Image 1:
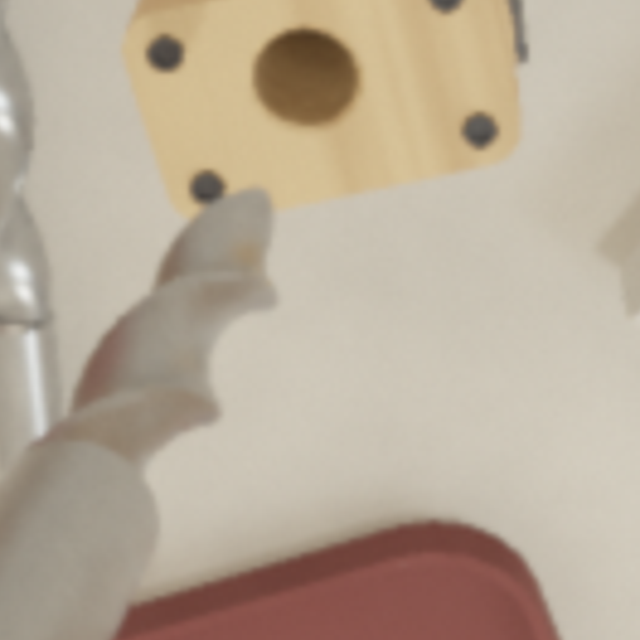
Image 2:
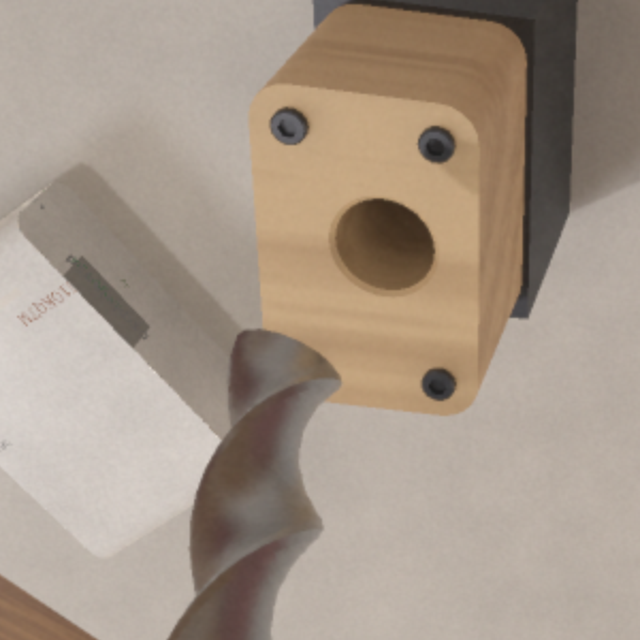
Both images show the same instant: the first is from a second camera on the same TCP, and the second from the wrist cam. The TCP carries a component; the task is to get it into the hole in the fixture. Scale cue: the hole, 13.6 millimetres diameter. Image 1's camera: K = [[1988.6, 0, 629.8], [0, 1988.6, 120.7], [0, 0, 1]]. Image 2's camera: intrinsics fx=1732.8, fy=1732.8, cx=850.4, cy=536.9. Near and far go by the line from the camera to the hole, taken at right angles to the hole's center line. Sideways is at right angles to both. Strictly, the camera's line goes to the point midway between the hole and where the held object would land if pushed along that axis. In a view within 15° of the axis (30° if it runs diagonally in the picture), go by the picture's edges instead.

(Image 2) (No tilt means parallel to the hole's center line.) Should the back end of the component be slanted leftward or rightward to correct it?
It should be slanted leftward.
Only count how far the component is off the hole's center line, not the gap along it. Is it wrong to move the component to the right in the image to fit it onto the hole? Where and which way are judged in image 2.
No
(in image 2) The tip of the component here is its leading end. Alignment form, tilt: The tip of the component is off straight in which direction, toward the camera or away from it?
The tip is off straight by 7° away from the camera.
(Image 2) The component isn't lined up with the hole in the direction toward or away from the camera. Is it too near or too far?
Too near
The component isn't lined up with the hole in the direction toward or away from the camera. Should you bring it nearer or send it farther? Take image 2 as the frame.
Farther
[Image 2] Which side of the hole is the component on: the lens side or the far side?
the lens side
